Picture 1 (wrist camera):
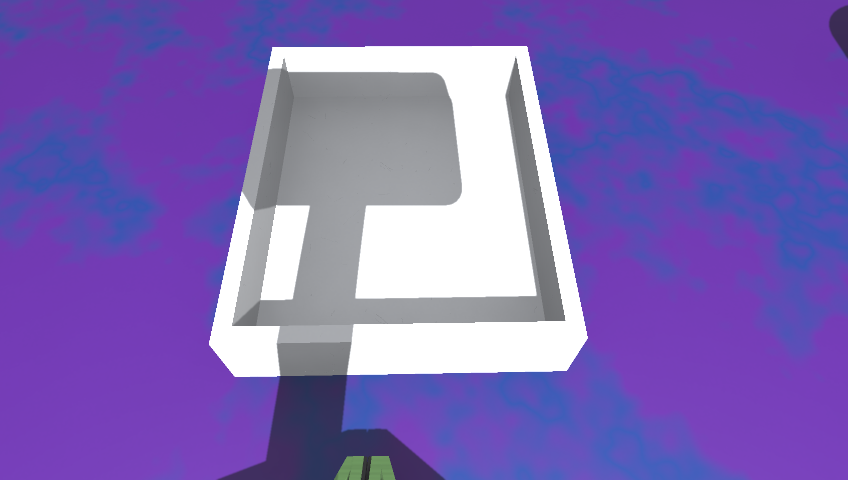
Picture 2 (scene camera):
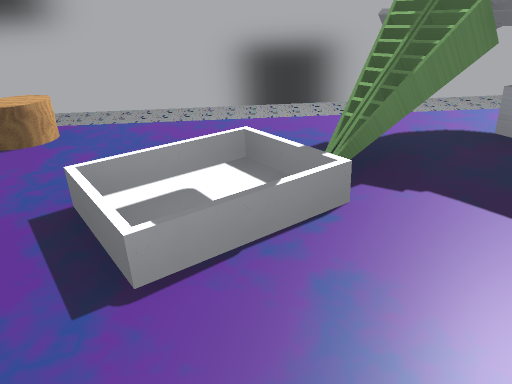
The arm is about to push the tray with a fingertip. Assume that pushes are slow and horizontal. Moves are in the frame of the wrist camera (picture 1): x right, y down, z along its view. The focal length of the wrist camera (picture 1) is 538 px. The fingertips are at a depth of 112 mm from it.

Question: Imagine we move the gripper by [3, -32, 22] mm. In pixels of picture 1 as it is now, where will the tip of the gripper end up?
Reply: [389, 303]

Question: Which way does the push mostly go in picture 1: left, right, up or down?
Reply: up

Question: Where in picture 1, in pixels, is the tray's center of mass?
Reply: [401, 196]

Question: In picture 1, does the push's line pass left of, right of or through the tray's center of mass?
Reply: Through it

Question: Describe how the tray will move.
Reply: It slides along with almost no turn.

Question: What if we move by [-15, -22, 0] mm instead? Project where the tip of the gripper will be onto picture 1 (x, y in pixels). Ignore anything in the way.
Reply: [296, 365]

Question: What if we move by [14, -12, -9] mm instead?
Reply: [436, 426]

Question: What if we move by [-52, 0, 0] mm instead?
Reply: [118, 471]
